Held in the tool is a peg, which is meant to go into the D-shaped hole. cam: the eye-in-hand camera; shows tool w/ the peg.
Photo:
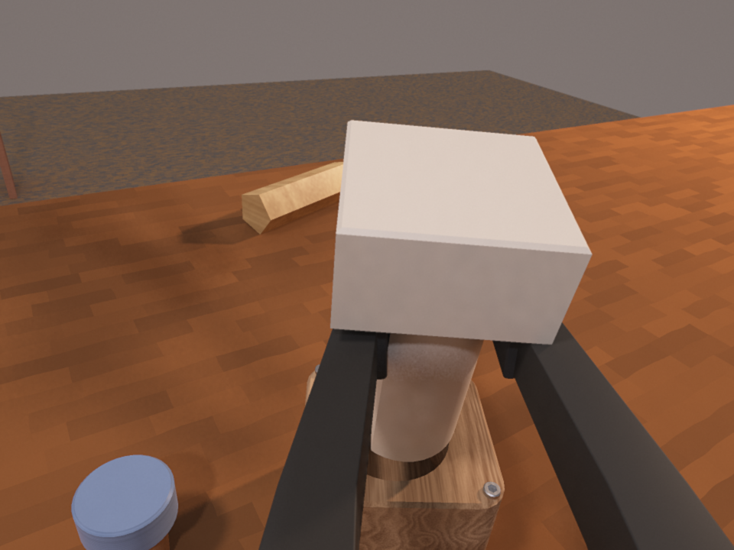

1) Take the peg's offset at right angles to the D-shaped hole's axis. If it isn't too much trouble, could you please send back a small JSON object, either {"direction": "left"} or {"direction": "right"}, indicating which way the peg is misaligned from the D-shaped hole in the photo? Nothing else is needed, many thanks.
{"direction": "right"}
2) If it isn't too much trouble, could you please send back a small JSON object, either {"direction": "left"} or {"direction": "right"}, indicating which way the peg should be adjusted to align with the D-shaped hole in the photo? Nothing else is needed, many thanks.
{"direction": "left"}
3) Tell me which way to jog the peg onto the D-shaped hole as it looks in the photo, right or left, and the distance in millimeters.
Left, 2.6 millimeters
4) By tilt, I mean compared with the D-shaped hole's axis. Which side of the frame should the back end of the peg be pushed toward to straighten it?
Left
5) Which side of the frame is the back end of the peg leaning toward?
Right
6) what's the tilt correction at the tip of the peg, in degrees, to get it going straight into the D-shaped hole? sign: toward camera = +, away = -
+8°
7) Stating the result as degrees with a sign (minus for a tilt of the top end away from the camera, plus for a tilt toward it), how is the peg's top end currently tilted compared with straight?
+8°
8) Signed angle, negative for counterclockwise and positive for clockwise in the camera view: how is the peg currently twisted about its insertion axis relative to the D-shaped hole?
2°
